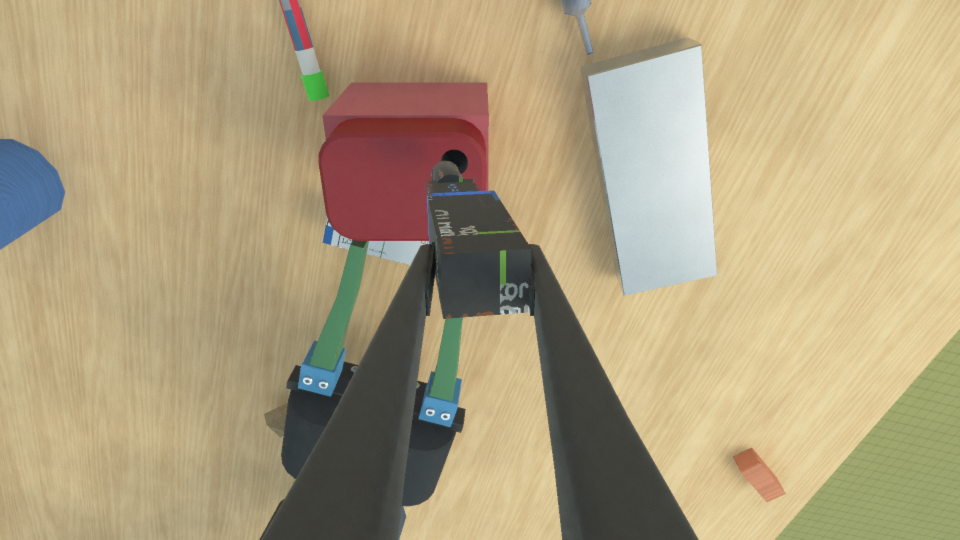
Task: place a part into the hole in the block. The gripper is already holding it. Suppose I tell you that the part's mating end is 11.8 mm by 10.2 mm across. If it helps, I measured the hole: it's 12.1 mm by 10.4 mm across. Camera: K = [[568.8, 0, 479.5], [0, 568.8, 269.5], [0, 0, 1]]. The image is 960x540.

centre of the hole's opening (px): (454, 162)
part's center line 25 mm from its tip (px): (451, 192)
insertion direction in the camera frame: [0.00, -0.51, 0.86]
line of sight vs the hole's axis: 19.8 degrees
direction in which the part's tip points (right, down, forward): [-0.14, -0.38, 0.91]
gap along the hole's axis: 1.26 cm
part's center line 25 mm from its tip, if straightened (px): (441, 202)
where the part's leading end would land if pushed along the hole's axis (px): (447, 162)
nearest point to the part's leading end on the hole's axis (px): (452, 174)
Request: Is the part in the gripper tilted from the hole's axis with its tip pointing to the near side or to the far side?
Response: far side
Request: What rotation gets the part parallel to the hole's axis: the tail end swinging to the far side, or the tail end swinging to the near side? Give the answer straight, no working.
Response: far side
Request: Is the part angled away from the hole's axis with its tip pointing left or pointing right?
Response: left
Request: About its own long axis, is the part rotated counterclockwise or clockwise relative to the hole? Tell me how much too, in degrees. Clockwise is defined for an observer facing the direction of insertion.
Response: 0.0 degrees
